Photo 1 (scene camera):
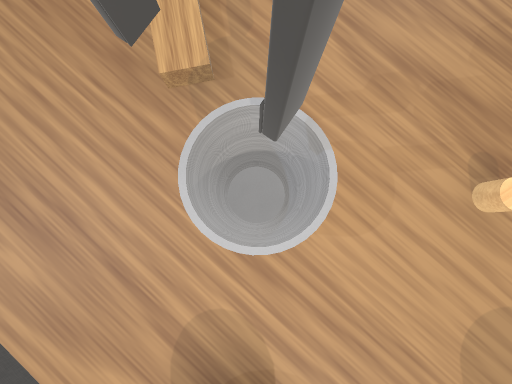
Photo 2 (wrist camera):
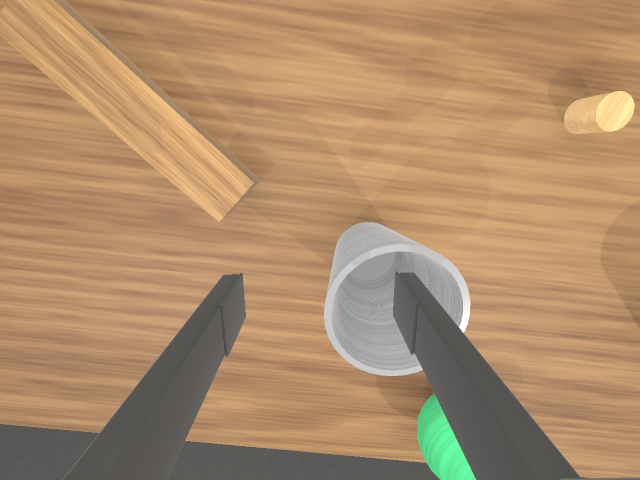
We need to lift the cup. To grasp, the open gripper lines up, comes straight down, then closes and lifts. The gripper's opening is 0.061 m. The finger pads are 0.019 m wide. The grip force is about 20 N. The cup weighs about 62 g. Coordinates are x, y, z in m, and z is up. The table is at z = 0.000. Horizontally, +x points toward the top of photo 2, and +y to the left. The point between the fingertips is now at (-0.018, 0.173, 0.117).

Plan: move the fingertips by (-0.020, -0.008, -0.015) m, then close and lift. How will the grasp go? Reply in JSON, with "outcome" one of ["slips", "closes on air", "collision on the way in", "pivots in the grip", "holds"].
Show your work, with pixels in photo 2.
Open fingertips: (271, 319) and (400, 318)
Their height above the table: 0.102 m
Way in: clear.
Between the pads: nothing. They close 0.004 m short of it.
Answer: {"outcome": "closes on air"}
